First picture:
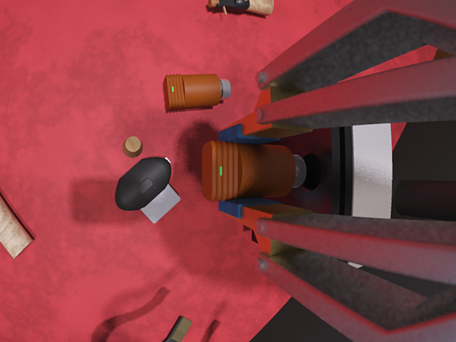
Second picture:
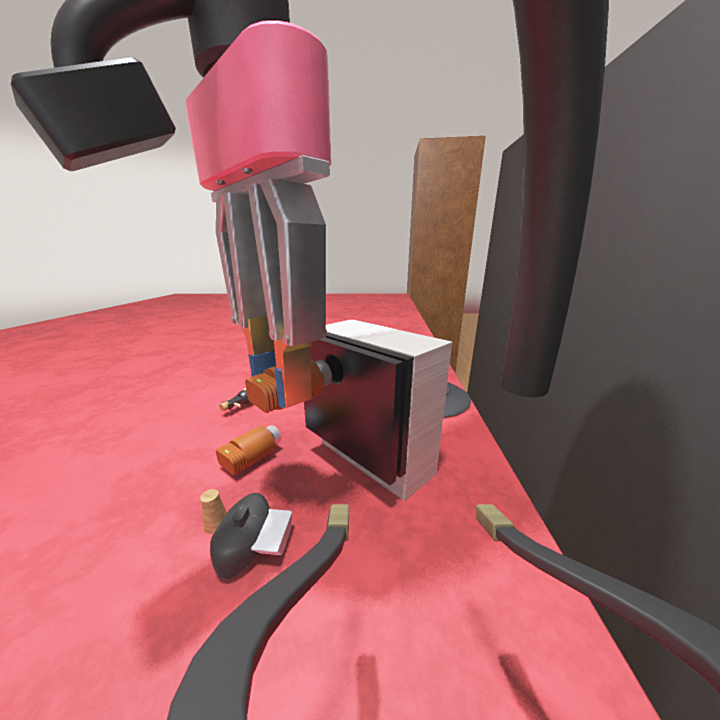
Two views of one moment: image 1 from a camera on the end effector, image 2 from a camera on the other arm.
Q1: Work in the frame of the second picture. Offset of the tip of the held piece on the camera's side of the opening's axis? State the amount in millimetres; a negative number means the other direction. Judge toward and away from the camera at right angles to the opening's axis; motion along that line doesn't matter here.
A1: -0.6
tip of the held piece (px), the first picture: [296, 171]
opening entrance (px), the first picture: [308, 171]
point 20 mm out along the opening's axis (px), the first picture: [282, 171]
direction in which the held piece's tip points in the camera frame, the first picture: [0.92, 0.00, 0.38]
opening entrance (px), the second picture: [333, 369]
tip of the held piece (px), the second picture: [323, 372]
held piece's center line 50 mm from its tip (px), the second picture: [265, 392]
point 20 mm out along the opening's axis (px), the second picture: [313, 376]
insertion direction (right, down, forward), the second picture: [0.73, -0.26, 0.63]
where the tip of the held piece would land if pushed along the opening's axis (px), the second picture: [333, 369]
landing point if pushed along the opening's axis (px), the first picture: [307, 171]

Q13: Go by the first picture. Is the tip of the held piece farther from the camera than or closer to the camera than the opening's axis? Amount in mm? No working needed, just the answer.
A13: farther, 0.4 mm
